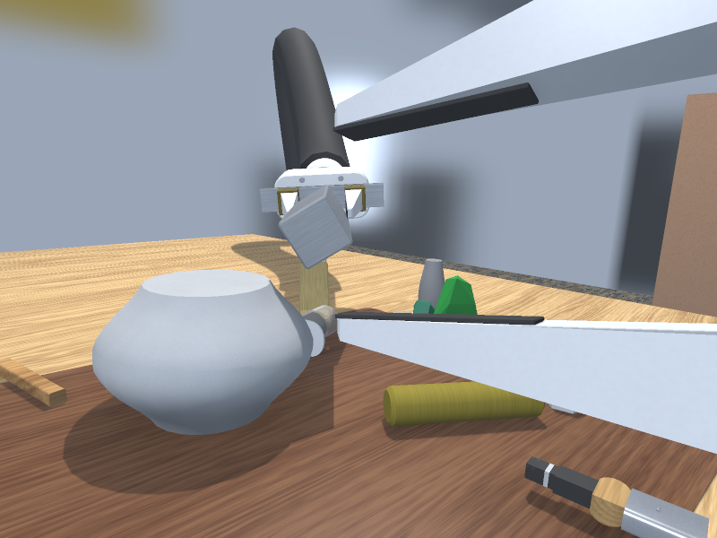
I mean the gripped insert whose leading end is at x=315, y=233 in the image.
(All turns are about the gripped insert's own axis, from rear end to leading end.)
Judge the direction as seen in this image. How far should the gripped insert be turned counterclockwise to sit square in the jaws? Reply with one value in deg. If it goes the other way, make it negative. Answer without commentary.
-28
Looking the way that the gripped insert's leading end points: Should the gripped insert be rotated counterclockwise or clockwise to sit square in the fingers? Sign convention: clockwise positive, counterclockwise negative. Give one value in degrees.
-28
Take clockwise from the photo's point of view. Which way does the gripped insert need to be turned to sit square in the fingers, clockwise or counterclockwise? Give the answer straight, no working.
clockwise
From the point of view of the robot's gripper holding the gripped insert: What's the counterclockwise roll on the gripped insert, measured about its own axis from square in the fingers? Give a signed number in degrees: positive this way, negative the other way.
-28
